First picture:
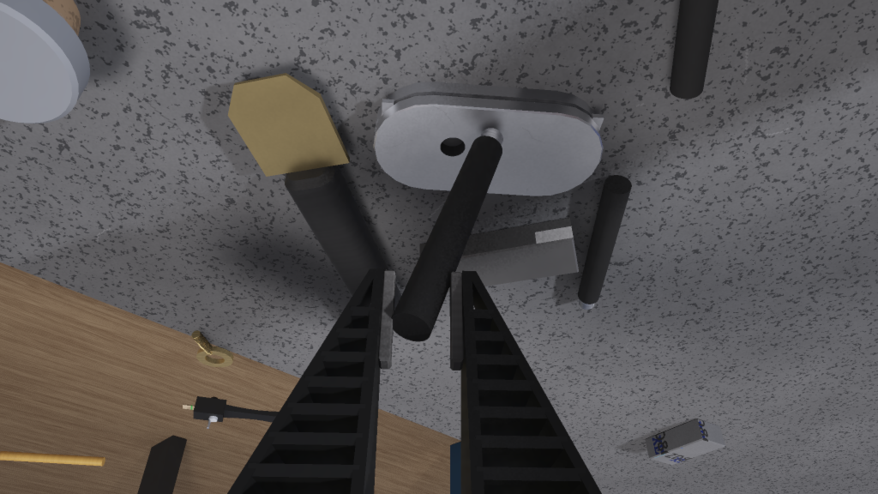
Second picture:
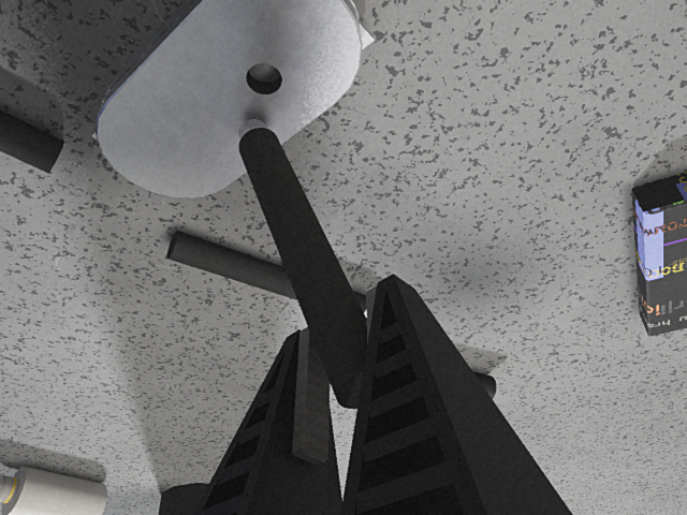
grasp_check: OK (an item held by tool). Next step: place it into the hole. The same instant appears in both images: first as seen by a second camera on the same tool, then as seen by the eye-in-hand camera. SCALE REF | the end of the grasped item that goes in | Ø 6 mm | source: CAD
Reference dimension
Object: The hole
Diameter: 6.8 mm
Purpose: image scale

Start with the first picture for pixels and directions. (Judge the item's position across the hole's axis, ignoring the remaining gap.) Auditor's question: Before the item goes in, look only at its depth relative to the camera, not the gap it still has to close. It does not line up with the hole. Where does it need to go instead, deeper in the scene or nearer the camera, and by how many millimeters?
Deeper in the scene, 4 mm
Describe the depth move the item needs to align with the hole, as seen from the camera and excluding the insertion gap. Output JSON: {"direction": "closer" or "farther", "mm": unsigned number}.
{"direction": "farther", "mm": 4}
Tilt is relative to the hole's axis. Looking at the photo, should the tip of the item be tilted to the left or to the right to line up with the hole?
To the left.
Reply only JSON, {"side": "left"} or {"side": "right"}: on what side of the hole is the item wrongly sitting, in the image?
{"side": "right"}
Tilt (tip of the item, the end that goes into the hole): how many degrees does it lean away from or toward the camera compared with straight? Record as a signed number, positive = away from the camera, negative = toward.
9°
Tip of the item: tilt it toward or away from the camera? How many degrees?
Toward, 9°
